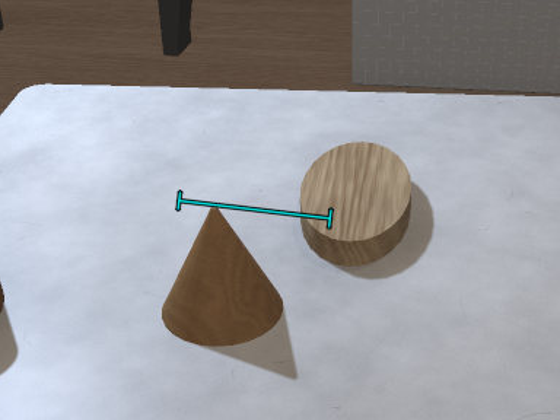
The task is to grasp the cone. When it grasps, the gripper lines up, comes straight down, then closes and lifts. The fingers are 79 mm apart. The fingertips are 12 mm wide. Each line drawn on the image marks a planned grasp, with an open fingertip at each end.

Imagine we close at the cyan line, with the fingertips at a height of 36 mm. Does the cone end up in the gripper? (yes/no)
no
